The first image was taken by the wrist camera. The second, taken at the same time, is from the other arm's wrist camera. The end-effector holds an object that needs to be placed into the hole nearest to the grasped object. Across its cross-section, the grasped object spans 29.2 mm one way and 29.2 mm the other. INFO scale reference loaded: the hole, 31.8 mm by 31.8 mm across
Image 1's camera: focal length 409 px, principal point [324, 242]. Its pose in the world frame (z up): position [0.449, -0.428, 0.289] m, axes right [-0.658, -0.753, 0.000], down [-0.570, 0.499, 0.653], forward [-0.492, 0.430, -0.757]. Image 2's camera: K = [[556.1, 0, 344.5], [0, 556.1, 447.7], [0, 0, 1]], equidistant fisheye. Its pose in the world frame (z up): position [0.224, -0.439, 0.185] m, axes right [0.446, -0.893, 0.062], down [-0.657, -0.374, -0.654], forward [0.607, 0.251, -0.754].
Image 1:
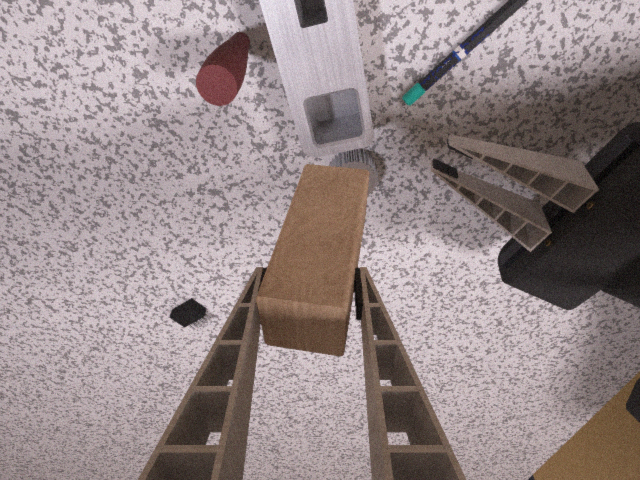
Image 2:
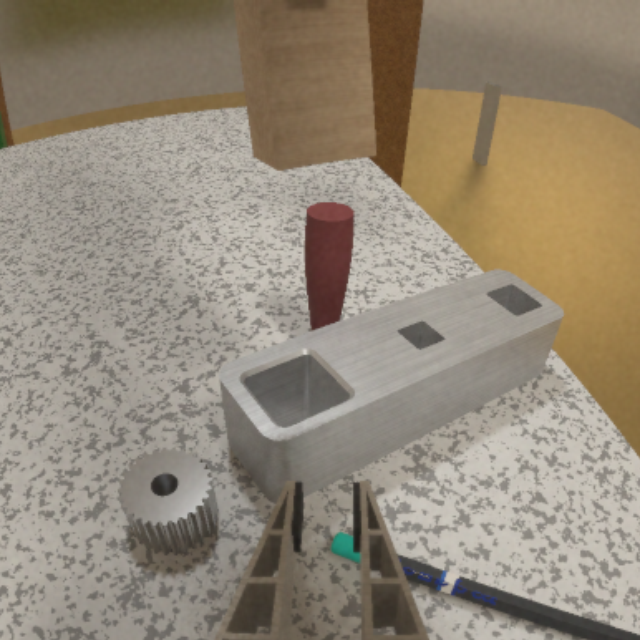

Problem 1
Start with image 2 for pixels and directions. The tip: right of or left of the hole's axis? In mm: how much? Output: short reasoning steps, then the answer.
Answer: Tip at [312, 155], hole at [296, 385]
Gap along the axis ≈ 90.3 mm
Pushed straight in, it lands at [305, 380]
Its miss has a component of 9.4 px right
Scale that way ≈ 2.58 px/mm
Offset = 9.4 / 2.58 = 3.6 mm
So: Right, 3.6 mm
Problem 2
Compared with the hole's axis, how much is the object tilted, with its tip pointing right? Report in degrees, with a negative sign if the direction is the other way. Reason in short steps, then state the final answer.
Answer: Tip at [312, 155]
30 mm back along its center line: [302, 56]
If it were straight, that would be at [316, 57]
The difference has a component of 13.8 px left
At about 3.67 px/mm, that's 13.8 / 3.67 = 3.8 mm
Its tail end leans asin(3.8 / 30) = 7° that way, so its tip points right
So: 7
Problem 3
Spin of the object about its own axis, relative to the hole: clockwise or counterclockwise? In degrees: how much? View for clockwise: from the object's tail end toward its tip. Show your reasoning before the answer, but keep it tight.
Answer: Across its tip, its midline runs from [263, 163] to [357, 148]
Matched to the hole, that would run from [267, 164] to [352, 147]
So it's rolled about 13° clockwise
So: Clockwise, 13°
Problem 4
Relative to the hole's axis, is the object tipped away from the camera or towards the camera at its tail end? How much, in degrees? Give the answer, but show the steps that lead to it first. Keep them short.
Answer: If it were straight, the object would be seen about 71° from end-on
It's seen about 79° from end-on
Its tail end leans 79 - 71 = 8° away from the camera, so its tip points towards the camera
So: Away, 8°
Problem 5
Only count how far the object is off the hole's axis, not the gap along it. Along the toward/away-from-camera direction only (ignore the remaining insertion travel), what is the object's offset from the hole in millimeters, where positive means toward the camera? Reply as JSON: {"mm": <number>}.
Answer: {"mm": -2.8}
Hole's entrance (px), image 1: [335, 119]
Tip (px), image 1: [336, 192]
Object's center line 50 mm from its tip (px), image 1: [316, 273]
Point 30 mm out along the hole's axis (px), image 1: [336, 141]
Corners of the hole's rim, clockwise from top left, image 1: [304, 100], [355, 89], [363, 136], [316, 146]
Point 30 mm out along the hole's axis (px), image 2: [296, 322]
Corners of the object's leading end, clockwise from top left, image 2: [252, 156], [339, 142], [378, 155], [277, 171]
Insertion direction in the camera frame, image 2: [-0.06, 0.65, 0.75]
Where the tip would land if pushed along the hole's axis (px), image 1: [332, 112]
